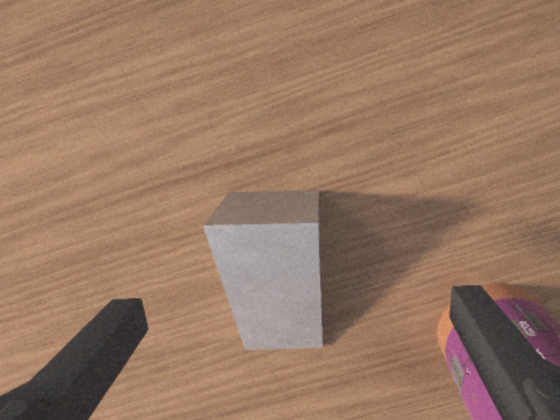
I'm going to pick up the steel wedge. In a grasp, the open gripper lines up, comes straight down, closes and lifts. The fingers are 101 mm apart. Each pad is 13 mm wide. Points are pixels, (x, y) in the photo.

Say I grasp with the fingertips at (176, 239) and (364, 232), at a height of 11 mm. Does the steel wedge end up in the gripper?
Yes.
